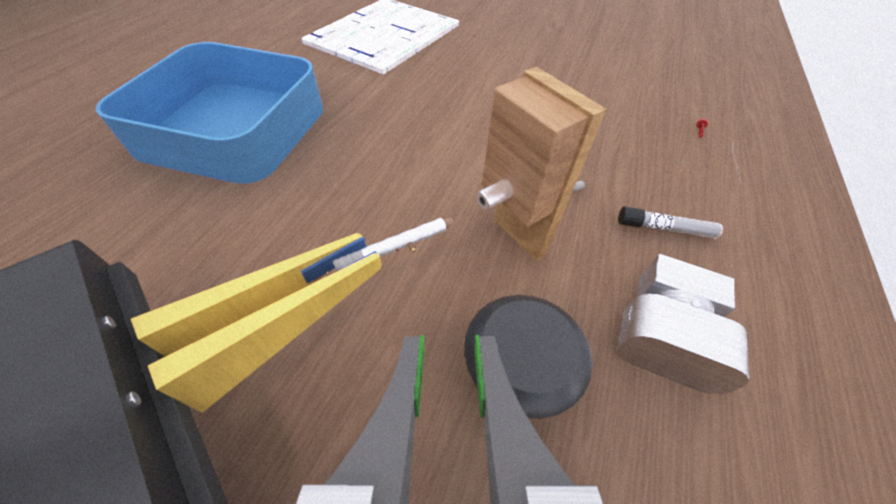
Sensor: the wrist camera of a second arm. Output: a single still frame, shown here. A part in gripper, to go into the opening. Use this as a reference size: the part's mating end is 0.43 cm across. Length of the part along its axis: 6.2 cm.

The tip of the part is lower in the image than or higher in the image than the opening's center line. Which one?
lower

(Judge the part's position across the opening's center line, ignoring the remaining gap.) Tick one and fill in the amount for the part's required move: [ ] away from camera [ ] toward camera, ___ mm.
Away from camera, 2.5 mm

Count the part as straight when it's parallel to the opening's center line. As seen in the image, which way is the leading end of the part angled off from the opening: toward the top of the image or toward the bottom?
bottom

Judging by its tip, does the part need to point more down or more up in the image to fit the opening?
up

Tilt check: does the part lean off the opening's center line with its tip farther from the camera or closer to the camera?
closer

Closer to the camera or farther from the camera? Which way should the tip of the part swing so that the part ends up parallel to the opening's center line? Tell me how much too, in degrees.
3 degrees farther
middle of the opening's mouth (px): (482, 201)
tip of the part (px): (451, 221)
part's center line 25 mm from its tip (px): (408, 238)
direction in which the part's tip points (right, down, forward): [0.87, -0.37, 0.33]

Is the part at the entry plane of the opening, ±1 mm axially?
no
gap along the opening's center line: 22.9 mm
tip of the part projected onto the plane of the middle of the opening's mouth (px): (485, 203)
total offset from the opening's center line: 3.2 mm
